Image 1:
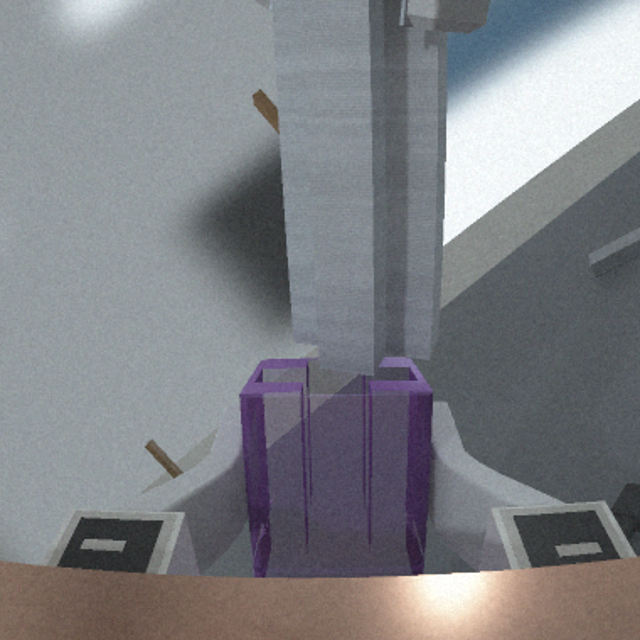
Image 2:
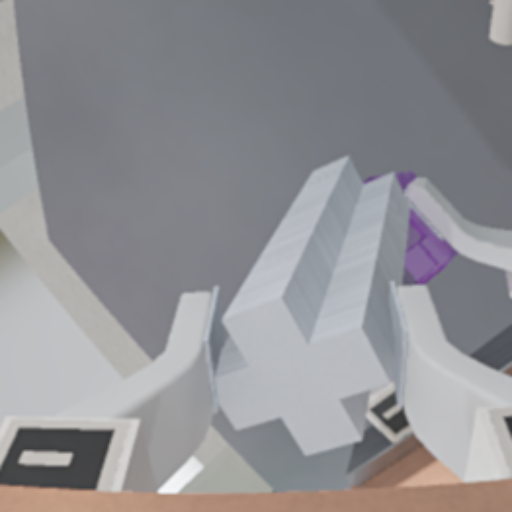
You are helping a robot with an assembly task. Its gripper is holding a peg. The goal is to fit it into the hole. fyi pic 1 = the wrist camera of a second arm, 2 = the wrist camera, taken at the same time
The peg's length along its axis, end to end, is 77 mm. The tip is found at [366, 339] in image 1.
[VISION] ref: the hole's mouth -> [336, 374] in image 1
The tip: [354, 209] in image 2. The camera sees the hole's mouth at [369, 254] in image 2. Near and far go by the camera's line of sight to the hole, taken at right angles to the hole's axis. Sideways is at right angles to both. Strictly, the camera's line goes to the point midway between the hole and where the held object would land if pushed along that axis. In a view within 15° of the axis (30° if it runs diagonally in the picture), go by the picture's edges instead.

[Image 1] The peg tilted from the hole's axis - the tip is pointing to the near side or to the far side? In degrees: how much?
Far side, 17°

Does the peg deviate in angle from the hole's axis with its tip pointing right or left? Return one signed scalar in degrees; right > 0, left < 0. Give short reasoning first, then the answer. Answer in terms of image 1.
Tip at [366, 339]
50 mm back along its center line: [362, 74]
If it were straight, that would be at [364, 86]
The difference has a component of 3.6 px left
At about 5.61 px/mm, that's 3.6 / 5.61 = 0.6 mm
Its tail end leans asin(0.6 / 50) = 1° that way, so its tip points right
Final answer: 1

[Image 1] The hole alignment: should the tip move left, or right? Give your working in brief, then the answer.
Tip at [366, 339], hole at [336, 374]
Gap along the axis ≈ 4.4 mm
Pushed straight in, it lands at [366, 361]
Its miss has a component of 30.9 px right
Scale that way ≈ 5.34 px/mm
Offset = 30.9 / 5.34 = 5.8 mm
Final answer: Left

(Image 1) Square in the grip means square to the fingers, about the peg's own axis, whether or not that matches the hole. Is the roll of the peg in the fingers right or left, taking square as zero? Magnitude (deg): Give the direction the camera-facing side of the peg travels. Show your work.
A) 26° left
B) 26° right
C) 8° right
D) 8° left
Across its tip, its midline runs from [303, 331] to [434, 348]
Square in the fingers, that would run from [319, 320] to [421, 361]
So it's rolled about 26° right
Final answer: B

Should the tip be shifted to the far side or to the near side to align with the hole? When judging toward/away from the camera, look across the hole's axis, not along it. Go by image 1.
Near side

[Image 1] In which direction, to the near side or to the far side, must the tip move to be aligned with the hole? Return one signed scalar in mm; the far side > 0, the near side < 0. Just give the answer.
-11.2

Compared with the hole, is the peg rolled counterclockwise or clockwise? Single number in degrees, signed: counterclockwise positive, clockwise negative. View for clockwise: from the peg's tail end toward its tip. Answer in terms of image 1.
-19

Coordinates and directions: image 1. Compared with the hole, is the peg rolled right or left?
Left

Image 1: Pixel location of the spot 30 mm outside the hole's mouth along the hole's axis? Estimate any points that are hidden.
[333, 203]

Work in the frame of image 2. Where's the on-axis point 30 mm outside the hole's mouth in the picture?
[330, 276]

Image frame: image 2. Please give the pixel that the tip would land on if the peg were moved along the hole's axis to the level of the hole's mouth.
[359, 207]
